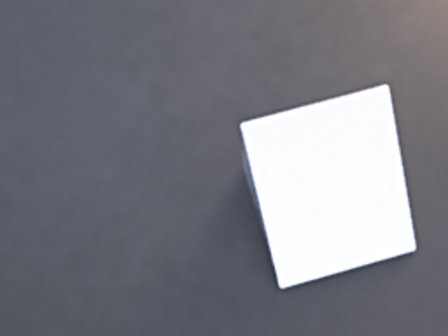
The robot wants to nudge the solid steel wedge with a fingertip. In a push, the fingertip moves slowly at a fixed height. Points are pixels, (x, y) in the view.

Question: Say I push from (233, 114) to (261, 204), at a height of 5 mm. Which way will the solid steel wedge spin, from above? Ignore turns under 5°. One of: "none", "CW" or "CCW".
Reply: CCW
